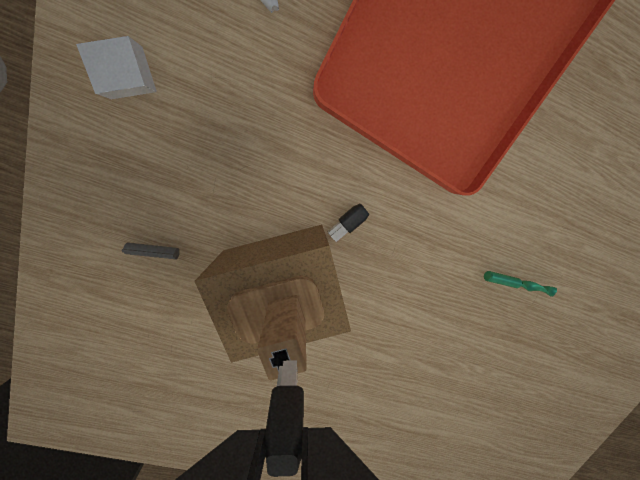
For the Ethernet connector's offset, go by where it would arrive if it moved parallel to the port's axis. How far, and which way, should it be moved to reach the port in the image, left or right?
4.7 mm left
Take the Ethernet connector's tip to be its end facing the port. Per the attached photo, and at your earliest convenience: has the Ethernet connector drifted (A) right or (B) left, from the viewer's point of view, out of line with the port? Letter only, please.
A
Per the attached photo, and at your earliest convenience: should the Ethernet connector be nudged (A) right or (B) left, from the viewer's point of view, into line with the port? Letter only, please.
B
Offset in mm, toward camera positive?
2.8 mm
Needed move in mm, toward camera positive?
-2.8 mm
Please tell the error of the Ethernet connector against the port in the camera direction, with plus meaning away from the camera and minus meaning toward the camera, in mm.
-2.8 mm
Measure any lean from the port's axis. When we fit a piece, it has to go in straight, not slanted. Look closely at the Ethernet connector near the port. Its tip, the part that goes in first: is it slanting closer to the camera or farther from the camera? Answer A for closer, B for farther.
A
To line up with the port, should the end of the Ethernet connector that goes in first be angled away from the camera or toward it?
away
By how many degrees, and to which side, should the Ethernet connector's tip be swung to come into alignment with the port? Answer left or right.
1.6 degrees, left
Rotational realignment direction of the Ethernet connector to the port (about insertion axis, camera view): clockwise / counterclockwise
counterclockwise
